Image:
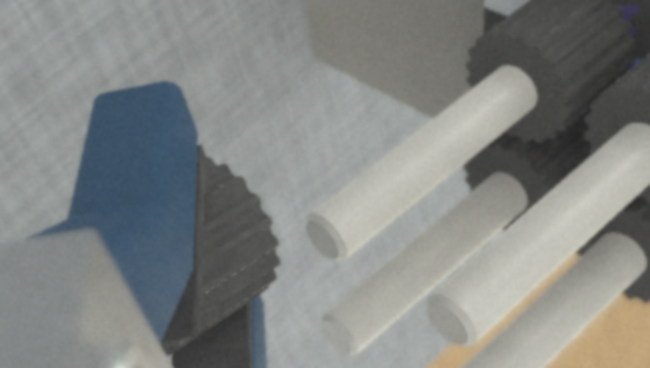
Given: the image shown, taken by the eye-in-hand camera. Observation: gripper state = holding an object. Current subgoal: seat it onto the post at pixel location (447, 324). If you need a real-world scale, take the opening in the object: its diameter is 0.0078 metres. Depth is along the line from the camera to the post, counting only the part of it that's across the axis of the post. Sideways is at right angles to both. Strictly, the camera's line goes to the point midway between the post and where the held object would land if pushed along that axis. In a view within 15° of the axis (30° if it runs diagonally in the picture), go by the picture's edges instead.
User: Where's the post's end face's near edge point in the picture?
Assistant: [458, 318]
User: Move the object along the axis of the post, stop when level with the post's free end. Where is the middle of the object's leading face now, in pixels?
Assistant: [294, 175]
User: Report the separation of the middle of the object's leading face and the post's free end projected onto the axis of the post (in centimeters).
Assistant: 1.15 cm
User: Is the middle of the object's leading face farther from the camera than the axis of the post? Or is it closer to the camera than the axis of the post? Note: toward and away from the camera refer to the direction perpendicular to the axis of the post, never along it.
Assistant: farther
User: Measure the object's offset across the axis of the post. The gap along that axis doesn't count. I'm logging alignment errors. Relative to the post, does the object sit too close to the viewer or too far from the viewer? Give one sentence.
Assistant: It sits too far from the viewer.
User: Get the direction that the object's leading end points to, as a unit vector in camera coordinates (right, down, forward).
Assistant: [0.71, -0.45, 0.54]
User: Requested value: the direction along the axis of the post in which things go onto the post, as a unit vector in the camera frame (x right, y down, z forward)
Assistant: [0.75, -0.57, 0.35]
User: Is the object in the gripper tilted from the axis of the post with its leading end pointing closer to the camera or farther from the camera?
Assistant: farther
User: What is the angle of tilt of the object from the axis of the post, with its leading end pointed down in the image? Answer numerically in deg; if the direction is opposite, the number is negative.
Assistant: 3
